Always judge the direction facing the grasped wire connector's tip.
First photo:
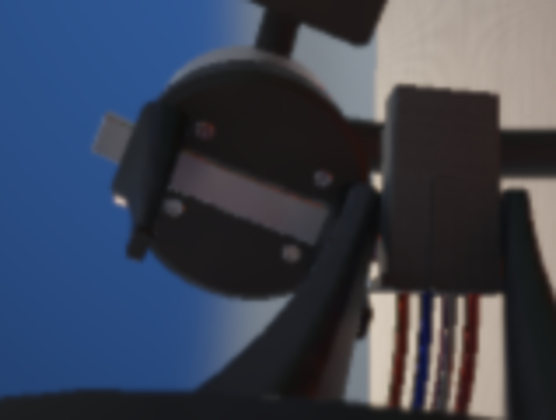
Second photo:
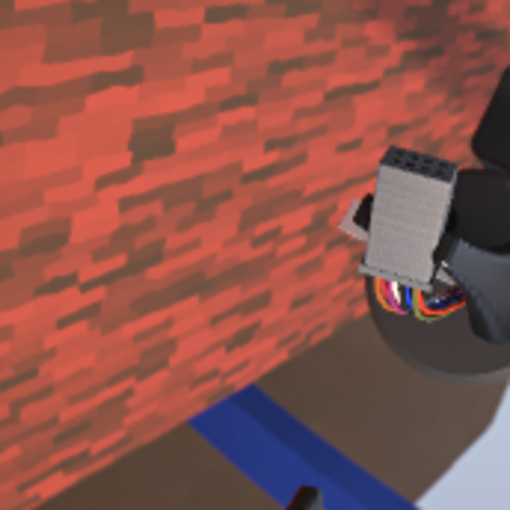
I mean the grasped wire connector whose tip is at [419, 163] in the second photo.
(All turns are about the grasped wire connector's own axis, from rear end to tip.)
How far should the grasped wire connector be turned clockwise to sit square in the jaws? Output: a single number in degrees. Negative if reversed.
16.2
